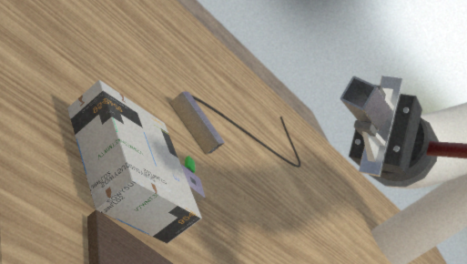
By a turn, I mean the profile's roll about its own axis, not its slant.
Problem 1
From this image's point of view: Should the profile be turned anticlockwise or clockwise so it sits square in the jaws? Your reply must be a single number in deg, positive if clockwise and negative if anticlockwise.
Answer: -17
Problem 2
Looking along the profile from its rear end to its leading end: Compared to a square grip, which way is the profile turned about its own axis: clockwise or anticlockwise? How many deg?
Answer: Anticlockwise, 17°
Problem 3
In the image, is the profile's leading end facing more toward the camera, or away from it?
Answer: Toward
